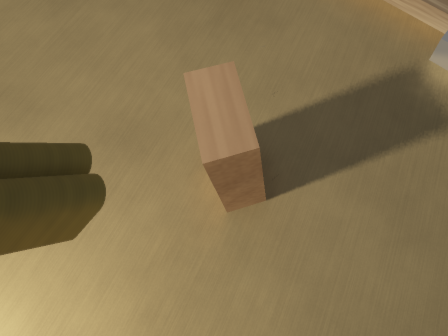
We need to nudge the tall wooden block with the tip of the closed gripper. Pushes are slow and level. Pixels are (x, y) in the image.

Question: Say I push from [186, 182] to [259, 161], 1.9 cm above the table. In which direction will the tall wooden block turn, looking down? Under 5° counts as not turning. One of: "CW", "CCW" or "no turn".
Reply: CCW
